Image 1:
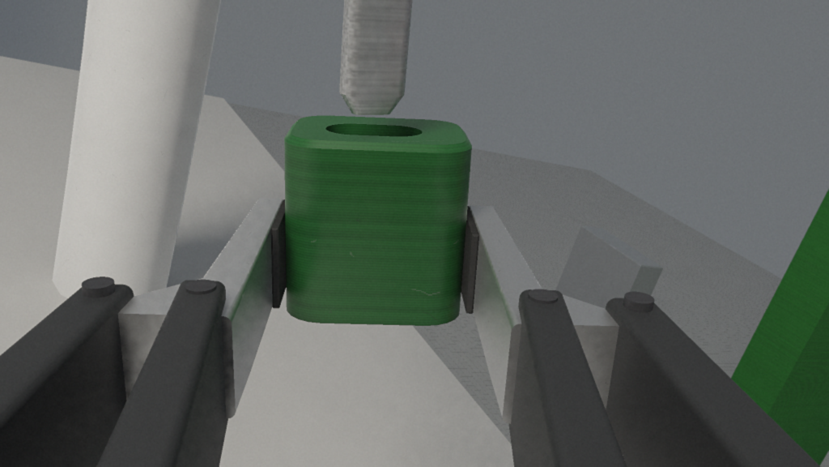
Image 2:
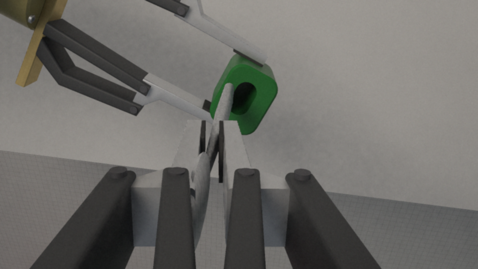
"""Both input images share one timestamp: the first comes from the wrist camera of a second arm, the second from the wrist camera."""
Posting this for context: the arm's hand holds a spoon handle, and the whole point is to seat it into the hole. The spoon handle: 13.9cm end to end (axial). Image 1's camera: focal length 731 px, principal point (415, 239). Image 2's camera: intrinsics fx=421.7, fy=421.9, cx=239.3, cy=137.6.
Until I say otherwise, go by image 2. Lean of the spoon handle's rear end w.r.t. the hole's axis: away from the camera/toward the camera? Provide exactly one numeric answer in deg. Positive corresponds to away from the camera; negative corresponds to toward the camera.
1

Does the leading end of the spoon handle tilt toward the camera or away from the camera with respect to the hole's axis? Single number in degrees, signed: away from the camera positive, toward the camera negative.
-1

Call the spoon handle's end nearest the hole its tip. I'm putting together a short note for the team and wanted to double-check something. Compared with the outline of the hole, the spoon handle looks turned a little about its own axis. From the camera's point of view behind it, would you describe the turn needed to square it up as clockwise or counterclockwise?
Clockwise

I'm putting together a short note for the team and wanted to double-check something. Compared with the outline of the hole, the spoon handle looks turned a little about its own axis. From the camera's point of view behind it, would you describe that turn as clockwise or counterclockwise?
Counterclockwise

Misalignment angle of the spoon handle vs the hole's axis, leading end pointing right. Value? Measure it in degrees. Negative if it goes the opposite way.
4

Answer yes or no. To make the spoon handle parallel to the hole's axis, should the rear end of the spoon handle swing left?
no

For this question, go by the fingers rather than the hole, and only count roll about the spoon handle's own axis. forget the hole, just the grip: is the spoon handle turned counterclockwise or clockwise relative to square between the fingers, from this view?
clockwise

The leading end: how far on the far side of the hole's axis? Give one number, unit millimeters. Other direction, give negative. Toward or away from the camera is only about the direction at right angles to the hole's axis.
-4.7

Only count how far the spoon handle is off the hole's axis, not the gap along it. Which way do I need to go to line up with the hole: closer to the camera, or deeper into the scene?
Deeper into the scene.

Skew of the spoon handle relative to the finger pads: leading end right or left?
right

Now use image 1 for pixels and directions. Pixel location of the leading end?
(370, 113)

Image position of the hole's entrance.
(374, 129)

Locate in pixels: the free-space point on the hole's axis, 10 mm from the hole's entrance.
(375, 82)

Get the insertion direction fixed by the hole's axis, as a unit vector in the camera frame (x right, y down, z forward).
[-0.05, 0.94, 0.33]

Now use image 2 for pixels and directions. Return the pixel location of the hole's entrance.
(242, 98)

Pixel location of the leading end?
(229, 92)

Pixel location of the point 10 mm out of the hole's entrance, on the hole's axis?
(242, 103)

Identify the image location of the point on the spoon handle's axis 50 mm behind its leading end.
(220, 123)

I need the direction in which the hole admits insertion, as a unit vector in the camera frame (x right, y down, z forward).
[0.00, -0.36, 0.93]

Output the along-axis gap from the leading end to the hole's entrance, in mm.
5.1 mm

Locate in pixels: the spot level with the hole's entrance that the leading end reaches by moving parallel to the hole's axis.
(229, 90)

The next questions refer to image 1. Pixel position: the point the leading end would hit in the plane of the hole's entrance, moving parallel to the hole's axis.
(370, 138)

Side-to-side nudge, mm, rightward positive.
0.8 mm

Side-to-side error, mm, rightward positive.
-0.8 mm
